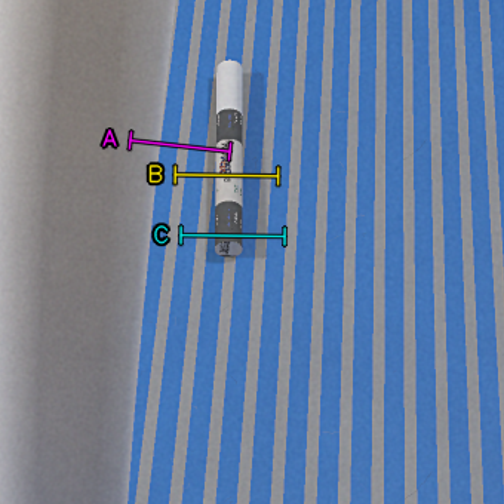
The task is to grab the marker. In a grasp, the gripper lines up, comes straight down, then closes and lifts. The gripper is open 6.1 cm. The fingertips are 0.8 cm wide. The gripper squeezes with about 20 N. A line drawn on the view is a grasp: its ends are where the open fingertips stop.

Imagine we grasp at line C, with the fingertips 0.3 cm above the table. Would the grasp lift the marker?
Yes
